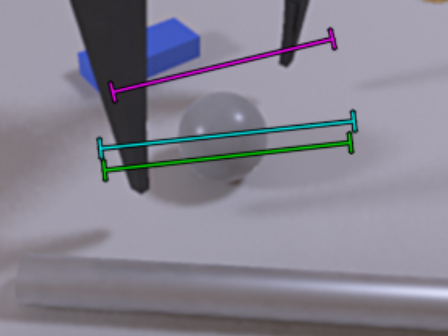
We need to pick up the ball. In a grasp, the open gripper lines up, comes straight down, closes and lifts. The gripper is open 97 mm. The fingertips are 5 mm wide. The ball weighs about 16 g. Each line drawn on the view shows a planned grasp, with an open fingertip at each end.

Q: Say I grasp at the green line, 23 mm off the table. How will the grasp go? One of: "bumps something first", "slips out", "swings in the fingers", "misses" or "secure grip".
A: slips out
